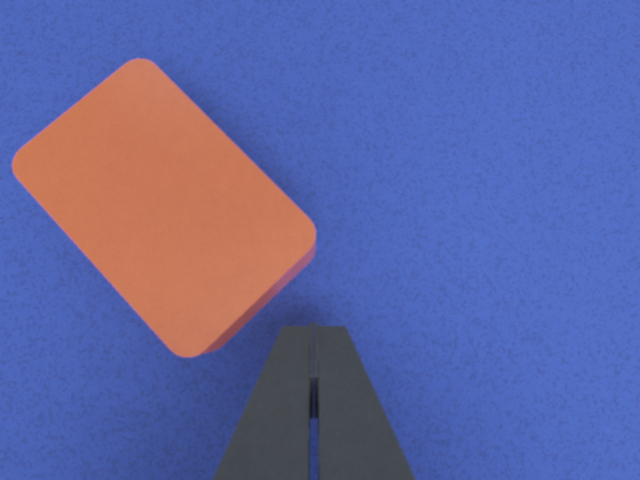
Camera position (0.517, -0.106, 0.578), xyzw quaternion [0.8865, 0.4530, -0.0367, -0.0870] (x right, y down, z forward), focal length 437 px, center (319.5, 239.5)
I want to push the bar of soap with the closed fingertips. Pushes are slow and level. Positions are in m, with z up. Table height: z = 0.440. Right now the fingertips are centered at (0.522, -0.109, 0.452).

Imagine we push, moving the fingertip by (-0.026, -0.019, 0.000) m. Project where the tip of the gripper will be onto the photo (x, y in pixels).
(206, 305)

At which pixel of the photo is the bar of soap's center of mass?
(175, 208)

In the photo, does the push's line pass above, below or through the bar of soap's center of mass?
Below it

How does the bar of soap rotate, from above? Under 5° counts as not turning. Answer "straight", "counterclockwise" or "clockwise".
clockwise
